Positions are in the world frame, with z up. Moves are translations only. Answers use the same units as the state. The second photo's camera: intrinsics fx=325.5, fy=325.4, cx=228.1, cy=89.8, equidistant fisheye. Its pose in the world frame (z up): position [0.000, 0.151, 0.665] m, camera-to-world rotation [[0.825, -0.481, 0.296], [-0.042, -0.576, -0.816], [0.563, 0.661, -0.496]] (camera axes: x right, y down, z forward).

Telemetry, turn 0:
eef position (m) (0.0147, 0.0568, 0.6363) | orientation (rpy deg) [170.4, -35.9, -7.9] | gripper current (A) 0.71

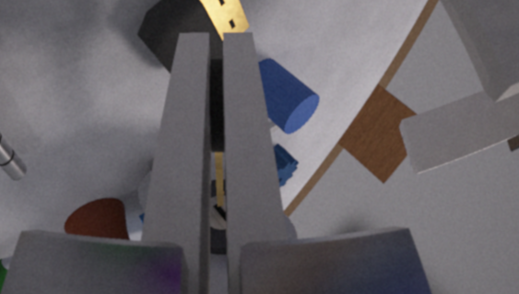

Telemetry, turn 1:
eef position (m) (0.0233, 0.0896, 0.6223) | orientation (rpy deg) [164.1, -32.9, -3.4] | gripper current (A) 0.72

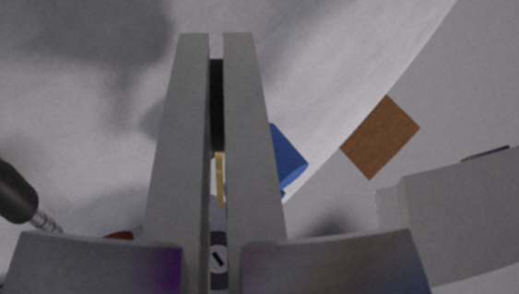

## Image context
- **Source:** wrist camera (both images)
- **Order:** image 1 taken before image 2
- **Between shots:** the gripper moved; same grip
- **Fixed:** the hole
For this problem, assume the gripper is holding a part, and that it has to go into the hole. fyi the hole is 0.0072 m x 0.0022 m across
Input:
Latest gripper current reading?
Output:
0.72 A

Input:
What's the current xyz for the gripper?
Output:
(0.0233, 0.0896, 0.6223)

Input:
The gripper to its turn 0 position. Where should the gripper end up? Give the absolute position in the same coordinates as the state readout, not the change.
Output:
(0.0147, 0.0568, 0.6363)
